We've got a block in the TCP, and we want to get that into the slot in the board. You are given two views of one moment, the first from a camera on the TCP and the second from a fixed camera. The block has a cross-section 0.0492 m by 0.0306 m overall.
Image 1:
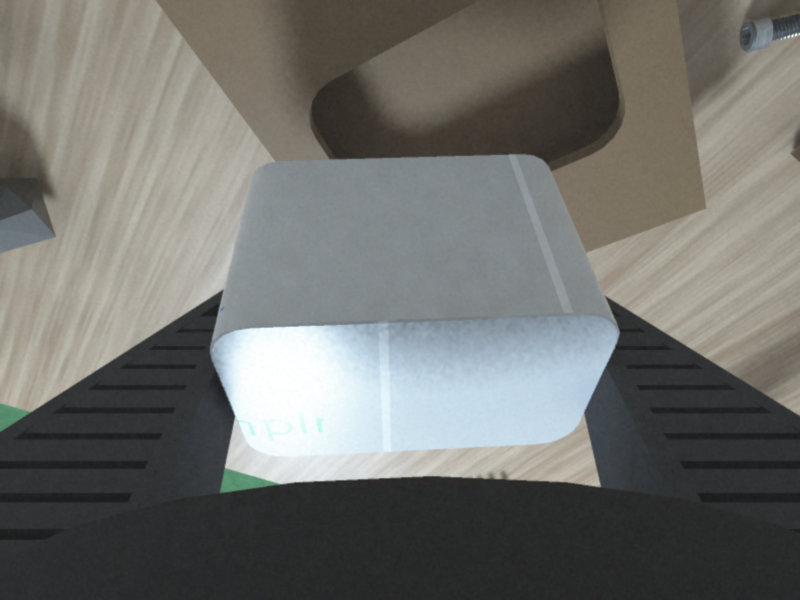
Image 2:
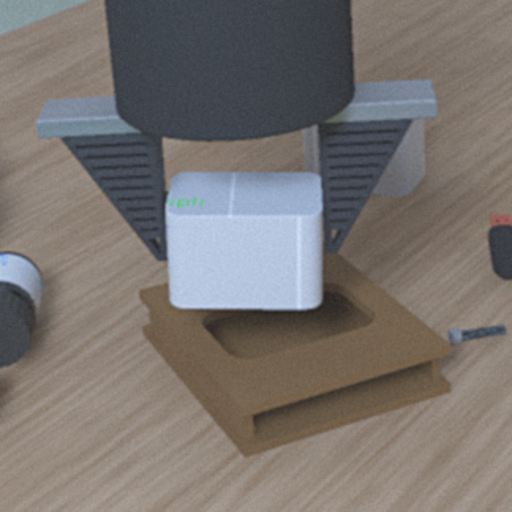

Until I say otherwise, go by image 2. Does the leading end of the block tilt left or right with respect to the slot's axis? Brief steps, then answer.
Leading end at (246, 283)
30 mm back along its center line: (245, 203)
If it were straight, that would be at (241, 201)
The difference has a component of 3.6 px right
At about 3.11 px/mm, that's 3.6 / 3.11 = 1.2 mm
Its tail end leans asin(1.2 / 30) = 2° that way, so its leading end points left
=> left
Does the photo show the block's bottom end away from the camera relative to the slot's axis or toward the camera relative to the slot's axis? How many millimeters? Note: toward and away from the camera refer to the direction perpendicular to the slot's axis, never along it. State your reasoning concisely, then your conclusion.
Image 2: leading end at (246, 283), slot at (288, 318)
Image 1: leading end at (401, 233), slot at (467, 120)
Let g be the gap along the axis, d the offset away from image 2's camera, and s the offset to the right in image 2
s ≈ -13.2 mm
In image 2 it looks 12.1 mm out along the axis: 0.87 g + 0.49 d + 0.01 s = 12.1
In image 1 it looks 15.2 mm out along the axis: 0.44 g - 0.87 d + 0.22 s = 15.2
Solving: g = 20.1 mm, d = -10.7 mm
=> 10.7 mm toward
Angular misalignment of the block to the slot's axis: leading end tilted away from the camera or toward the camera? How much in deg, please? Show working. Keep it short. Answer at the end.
If it were straight, the block would be seen about 62° from end-on
It's seen about 59° from end-on
Its tail end leans 62 - 59 = 3° toward the camera, so its leading end points away from the camera
=> 3° away
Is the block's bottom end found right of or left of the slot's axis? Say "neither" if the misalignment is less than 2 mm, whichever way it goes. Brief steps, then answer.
Leading end at (246, 283), slot at (288, 318)
Gap along the axis ≈ 20.0 mm
Pushed straight in, it lands at (250, 337)
Its miss has a component of 39.1 px left
Scale that way ≈ 2.96 px/mm
Offset = 39.1 / 2.96 = 13.2 mm
=> left
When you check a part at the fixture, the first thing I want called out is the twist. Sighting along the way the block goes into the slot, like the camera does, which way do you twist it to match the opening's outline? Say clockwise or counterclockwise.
counterclockwise
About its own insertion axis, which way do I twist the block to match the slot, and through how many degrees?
Counterclockwise, through 27 degrees.
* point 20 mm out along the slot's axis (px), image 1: (479, 174)
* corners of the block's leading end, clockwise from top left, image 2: (176, 260), (320, 260), (322, 309), (168, 308)
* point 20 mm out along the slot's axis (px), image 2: (285, 266)
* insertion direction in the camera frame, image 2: [0.06, 0.93, 0.37]
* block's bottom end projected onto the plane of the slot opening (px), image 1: (400, 174)
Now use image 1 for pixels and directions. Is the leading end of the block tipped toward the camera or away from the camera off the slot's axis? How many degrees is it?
4° toward
